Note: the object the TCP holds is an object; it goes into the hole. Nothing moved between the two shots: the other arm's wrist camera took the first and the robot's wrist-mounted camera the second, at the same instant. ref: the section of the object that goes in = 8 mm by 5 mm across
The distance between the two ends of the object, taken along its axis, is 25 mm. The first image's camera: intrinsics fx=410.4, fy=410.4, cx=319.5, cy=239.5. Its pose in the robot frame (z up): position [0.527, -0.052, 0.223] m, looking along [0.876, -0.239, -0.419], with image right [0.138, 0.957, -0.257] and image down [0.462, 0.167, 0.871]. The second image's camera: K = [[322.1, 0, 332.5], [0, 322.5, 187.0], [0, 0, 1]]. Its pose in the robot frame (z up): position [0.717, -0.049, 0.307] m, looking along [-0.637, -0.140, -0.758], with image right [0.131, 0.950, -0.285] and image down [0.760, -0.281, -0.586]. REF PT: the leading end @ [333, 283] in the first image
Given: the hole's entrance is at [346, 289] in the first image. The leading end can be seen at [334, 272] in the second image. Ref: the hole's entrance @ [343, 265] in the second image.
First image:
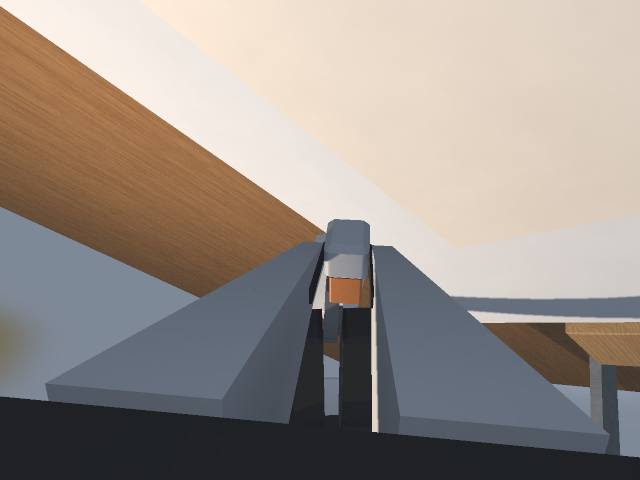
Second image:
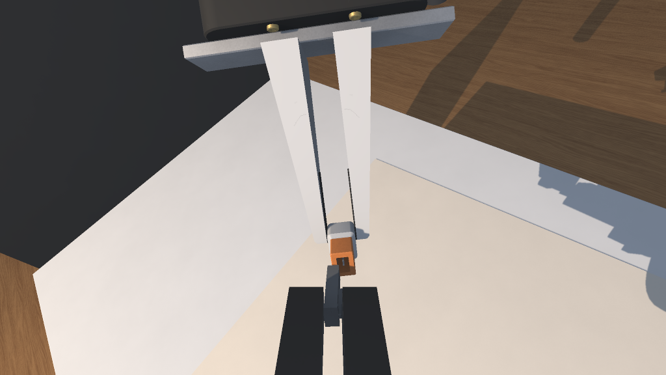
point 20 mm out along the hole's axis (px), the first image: [344, 329]
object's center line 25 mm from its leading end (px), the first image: [330, 332]
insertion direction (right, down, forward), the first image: [-0.02, -0.79, -0.62]
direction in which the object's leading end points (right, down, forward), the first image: [0.02, -0.80, -0.60]
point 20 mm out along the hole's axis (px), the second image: [344, 299]
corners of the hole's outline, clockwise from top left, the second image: [336, 258], [348, 256], [350, 271], [338, 273]
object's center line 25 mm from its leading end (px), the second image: [331, 316]
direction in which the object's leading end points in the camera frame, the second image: [0.04, -0.42, 0.91]
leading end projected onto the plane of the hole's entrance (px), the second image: [333, 271]
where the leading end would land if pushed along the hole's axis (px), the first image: [333, 282]
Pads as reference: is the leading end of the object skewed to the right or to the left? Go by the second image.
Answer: right
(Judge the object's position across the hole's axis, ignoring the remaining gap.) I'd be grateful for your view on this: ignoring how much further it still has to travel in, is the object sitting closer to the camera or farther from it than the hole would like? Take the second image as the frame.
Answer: farther
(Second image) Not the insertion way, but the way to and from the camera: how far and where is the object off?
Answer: 3.6 mm too far from the camera
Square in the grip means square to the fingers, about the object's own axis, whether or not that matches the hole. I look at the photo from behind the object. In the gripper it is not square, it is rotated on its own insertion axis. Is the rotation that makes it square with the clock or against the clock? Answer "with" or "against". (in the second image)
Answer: with
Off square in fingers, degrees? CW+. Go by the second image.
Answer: -5°
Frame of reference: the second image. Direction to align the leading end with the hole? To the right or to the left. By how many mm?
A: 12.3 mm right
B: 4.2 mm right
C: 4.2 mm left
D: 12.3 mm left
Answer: B
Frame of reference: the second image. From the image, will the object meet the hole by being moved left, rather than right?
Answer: No
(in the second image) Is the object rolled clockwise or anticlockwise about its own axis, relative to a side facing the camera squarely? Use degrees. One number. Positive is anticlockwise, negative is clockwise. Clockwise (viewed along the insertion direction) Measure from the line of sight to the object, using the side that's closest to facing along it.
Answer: +8
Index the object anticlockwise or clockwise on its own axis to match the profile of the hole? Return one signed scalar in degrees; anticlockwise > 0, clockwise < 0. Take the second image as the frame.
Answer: +2
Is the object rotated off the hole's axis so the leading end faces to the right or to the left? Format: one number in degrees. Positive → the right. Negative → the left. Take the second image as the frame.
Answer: +2
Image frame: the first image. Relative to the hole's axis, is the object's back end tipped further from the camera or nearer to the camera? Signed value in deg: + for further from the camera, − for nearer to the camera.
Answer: -1
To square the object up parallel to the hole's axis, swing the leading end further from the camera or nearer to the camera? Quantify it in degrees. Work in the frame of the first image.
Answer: nearer, 1 degree
